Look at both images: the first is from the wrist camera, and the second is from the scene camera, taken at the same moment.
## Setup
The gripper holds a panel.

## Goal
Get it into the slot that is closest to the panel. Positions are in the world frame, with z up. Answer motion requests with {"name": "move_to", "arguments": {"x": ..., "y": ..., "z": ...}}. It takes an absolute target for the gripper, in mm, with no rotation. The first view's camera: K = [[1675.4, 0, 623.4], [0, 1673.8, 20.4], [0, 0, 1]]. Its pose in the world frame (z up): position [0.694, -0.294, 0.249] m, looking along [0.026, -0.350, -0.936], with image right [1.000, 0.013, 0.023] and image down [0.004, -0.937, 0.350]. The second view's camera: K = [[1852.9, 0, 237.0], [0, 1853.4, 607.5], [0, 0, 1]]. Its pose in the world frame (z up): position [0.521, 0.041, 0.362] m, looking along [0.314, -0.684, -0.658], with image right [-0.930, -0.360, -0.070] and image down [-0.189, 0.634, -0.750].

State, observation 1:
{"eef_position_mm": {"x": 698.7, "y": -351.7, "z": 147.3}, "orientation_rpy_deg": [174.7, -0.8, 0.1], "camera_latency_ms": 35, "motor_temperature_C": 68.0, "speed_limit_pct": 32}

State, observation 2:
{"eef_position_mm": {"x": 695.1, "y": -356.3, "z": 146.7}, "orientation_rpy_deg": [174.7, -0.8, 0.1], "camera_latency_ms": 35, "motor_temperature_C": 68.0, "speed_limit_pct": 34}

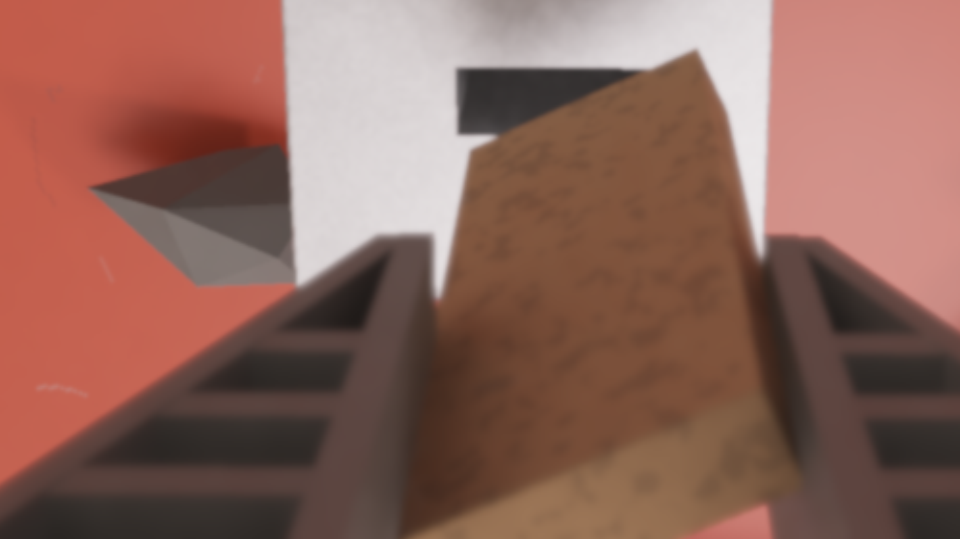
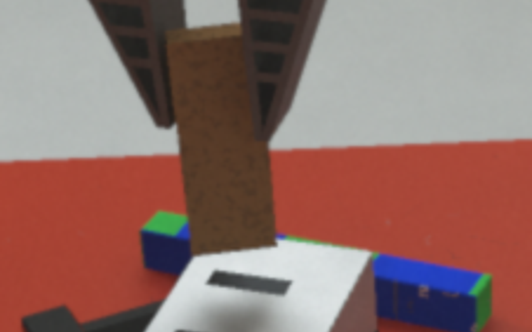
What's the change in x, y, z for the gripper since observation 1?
{"x": -3.6, "y": -4.6, "z": -0.6}
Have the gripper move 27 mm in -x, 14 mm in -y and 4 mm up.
{"name": "move_to", "arguments": {"x": 668.1, "y": -370.3, "z": 150.7}}
